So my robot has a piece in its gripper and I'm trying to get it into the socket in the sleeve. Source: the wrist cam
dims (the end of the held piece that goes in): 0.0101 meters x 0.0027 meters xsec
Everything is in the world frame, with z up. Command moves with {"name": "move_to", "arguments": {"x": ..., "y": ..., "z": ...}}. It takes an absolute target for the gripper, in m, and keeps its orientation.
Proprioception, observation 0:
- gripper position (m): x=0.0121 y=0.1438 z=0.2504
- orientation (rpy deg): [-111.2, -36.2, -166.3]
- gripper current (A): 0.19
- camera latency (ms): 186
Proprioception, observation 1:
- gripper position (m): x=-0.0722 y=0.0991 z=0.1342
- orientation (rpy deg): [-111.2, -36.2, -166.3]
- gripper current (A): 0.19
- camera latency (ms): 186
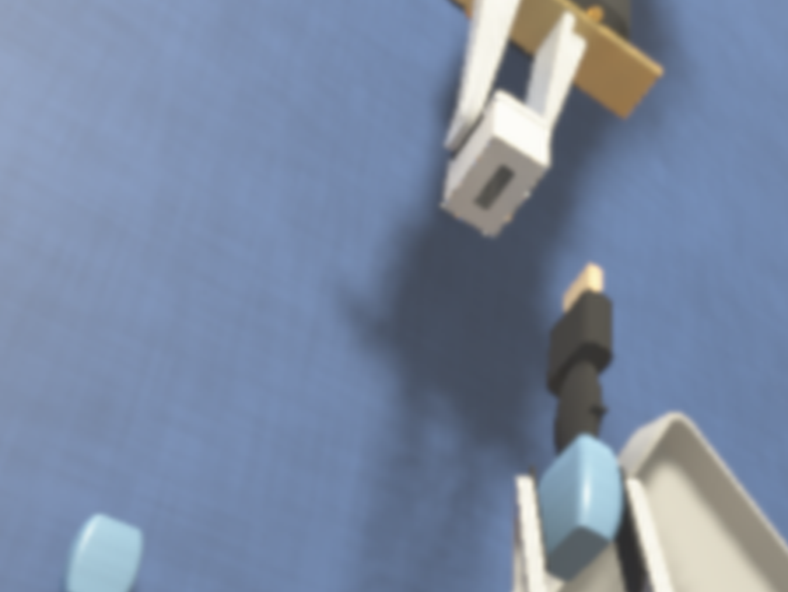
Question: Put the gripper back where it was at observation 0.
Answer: {"name": "move_to", "arguments": {"x": 0.0121, "y": 0.1438, "z": 0.2504}}
